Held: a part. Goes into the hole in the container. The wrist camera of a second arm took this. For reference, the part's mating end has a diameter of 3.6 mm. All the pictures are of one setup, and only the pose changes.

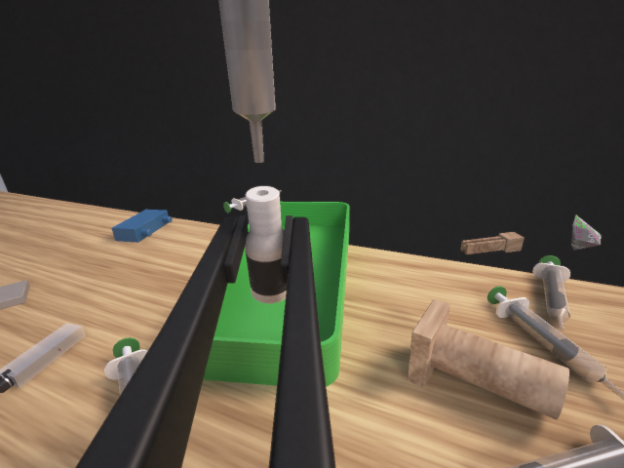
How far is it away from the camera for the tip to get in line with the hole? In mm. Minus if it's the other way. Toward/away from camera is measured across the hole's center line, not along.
0
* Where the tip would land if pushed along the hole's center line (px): (262, 192)

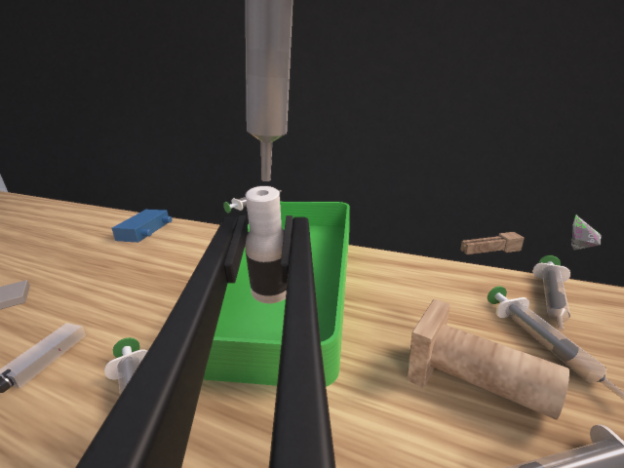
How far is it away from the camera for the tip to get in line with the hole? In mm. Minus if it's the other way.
-1
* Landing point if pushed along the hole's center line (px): (267, 191)

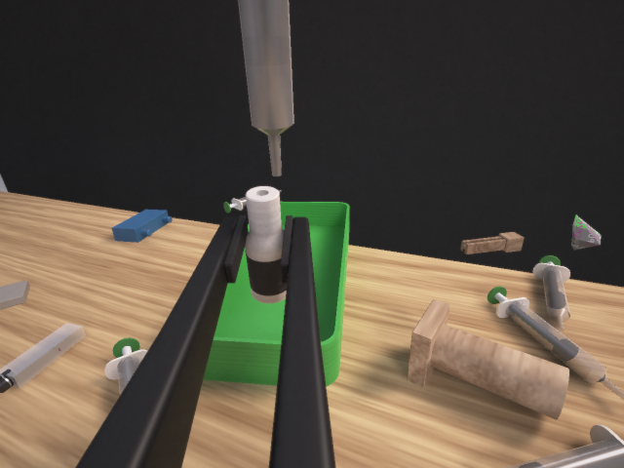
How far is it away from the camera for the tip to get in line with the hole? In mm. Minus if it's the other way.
4
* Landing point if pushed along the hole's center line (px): (278, 196)

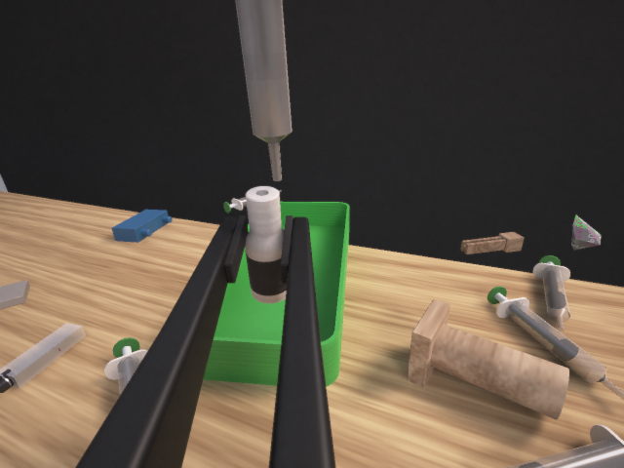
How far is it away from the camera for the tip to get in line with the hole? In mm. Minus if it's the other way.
-3
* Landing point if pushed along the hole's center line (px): (278, 188)
